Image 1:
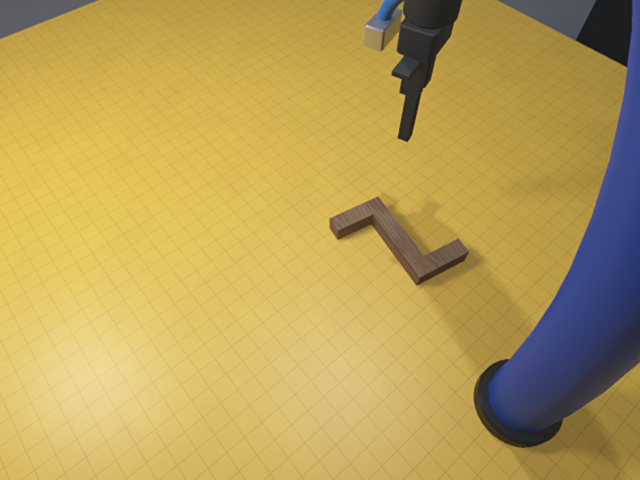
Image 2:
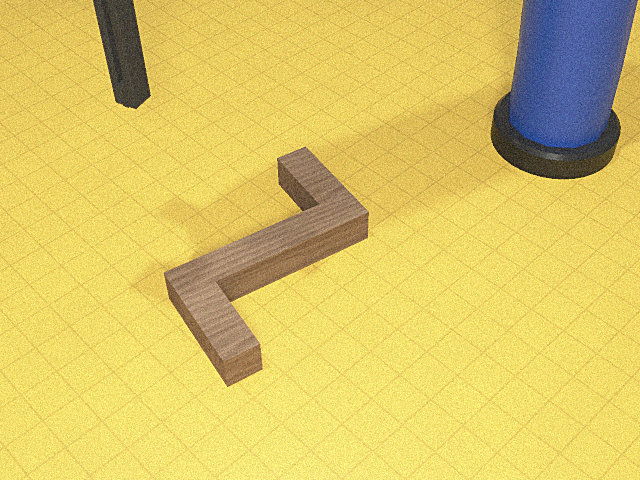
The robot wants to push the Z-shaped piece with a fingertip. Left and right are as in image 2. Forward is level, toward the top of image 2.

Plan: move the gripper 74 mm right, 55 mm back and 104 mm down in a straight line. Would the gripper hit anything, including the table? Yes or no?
No
